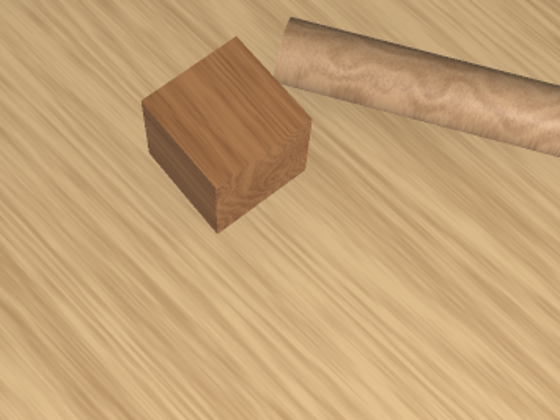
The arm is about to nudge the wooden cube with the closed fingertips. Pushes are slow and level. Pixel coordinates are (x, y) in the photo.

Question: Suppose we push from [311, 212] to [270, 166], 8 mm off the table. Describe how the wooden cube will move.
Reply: It slides, and turns counterclockwise by about 25° (seen from above).
